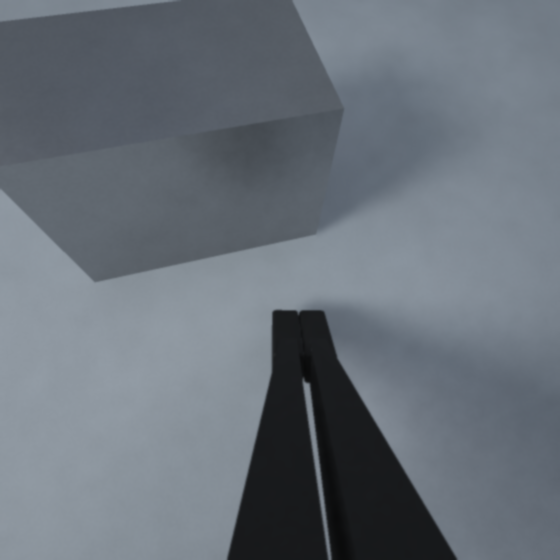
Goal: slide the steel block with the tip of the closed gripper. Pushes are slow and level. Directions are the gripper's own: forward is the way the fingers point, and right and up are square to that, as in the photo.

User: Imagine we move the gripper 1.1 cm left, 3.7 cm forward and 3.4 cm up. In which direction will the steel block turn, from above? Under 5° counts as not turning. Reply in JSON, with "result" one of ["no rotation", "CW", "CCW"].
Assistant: {"result": "CCW"}

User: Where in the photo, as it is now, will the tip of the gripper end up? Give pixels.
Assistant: [268, 204]

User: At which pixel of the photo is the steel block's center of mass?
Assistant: [183, 146]

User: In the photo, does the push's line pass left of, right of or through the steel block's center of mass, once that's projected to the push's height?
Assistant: Right of it
